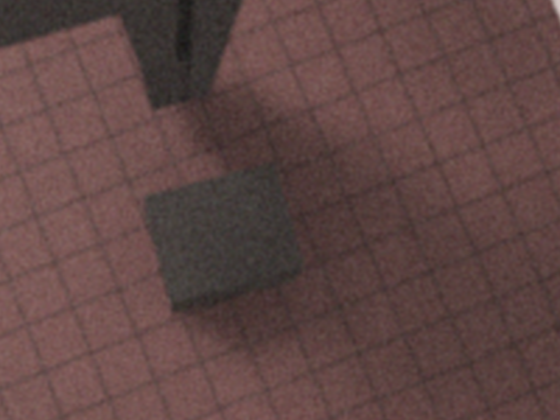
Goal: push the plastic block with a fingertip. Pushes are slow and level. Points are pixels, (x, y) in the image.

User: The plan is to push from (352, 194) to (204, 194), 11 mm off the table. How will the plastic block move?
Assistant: It slides, and turns counterclockwise by about 30° (seen from above).
